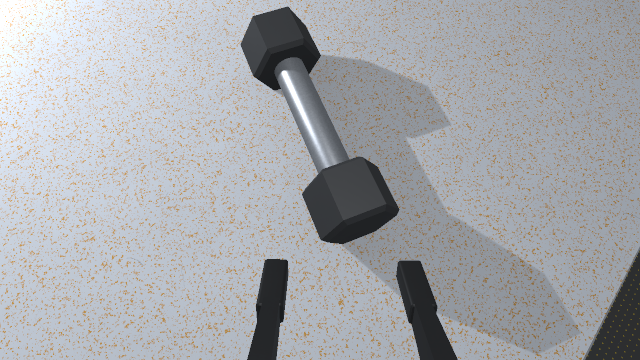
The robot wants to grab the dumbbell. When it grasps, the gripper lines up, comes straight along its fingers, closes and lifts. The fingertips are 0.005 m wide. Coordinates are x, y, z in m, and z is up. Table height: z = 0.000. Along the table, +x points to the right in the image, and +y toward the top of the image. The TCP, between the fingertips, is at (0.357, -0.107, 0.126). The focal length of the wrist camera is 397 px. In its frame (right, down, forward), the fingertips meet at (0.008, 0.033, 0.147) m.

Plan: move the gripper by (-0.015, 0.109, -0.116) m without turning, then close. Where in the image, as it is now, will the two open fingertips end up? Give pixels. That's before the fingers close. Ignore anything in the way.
(282, 153) and (335, 154)

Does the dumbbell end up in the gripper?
No.
